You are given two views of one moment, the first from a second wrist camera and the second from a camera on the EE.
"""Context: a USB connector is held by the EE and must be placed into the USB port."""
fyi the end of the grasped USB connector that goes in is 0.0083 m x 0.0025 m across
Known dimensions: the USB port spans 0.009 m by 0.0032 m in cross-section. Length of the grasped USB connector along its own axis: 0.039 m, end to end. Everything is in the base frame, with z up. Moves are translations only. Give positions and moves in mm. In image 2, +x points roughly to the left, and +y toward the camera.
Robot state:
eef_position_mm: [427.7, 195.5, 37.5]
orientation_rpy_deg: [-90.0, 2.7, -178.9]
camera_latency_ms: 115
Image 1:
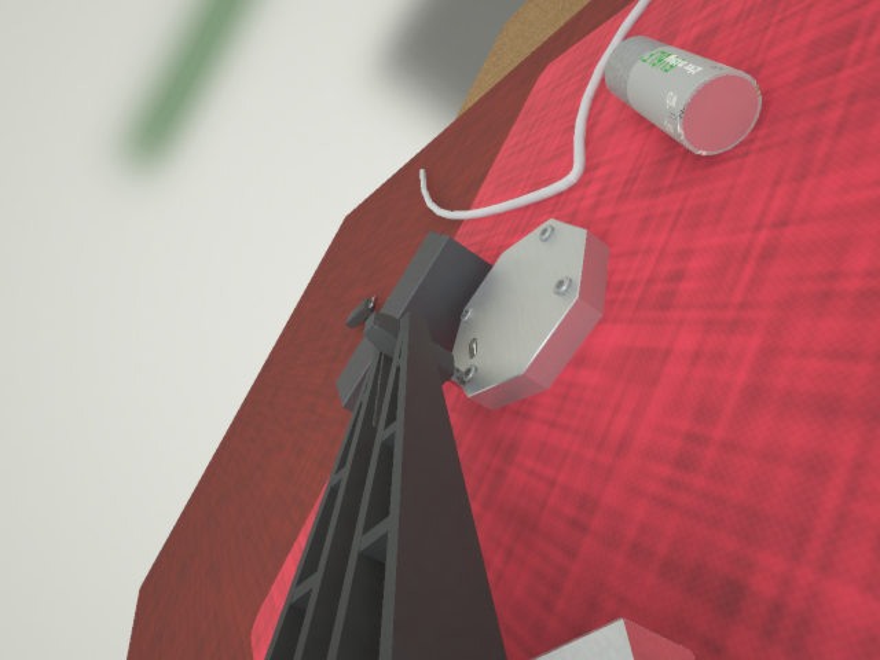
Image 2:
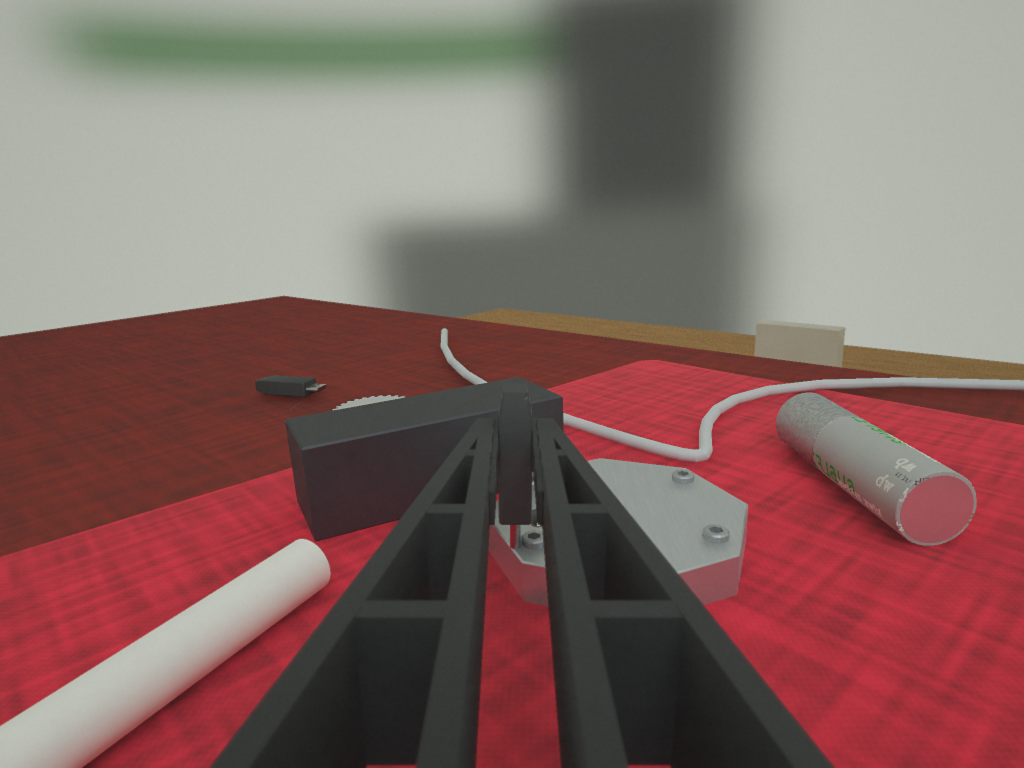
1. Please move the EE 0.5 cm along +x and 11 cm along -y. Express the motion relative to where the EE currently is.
[5.0, -110.0, 0.0]
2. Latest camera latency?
115 ms
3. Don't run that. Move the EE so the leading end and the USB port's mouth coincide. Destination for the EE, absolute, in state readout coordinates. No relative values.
[421.8, 183.5, 37.3]
